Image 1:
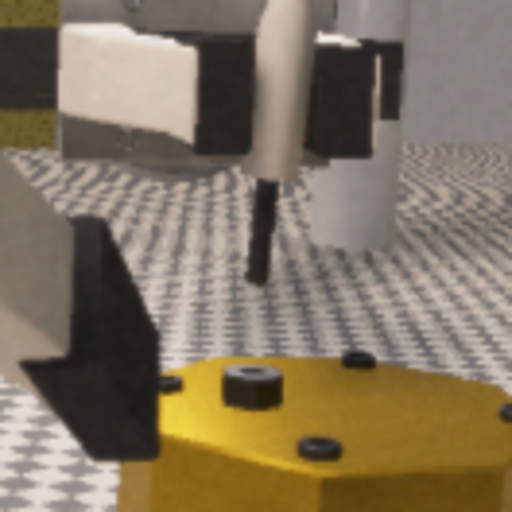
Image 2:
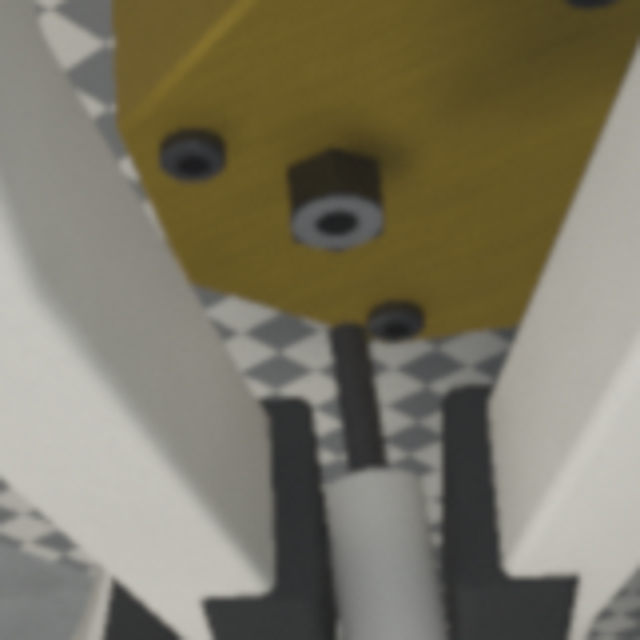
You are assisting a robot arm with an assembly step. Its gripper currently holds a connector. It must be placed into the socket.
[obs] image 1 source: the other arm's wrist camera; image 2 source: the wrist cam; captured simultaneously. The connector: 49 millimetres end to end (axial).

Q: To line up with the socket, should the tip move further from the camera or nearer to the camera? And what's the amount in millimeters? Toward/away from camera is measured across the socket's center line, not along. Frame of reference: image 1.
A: 2.9 mm nearer

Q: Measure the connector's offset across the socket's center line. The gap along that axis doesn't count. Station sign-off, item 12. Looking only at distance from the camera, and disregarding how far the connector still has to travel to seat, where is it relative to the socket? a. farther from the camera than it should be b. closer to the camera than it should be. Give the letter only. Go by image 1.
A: a

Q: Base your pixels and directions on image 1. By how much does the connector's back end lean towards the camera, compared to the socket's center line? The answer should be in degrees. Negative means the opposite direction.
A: -0.5

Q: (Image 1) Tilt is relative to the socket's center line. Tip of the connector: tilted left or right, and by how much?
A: Left by 3.0°

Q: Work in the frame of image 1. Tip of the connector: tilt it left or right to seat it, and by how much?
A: Right by 3.0°
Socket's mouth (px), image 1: (253, 371)
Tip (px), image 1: (255, 284)
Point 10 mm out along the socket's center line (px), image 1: (256, 312)
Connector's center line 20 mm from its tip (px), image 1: (270, 165)
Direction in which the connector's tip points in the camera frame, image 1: [-0.13, 0.97, 0.19]
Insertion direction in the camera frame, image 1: [-0.08, 0.98, 0.20]
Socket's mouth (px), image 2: (337, 223)
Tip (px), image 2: (347, 328)
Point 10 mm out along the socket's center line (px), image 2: (345, 307)
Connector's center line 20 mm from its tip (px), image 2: (375, 511)
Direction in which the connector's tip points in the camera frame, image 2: [-0.13, -0.91, 0.39]
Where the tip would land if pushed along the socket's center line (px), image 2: (336, 207)
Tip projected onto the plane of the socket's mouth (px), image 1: (250, 367)

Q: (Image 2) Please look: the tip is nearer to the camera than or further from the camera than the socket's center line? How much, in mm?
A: 2.9 mm nearer

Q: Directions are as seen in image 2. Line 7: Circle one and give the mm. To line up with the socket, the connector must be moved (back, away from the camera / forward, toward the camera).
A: Back, away from the camera, 2.9 mm
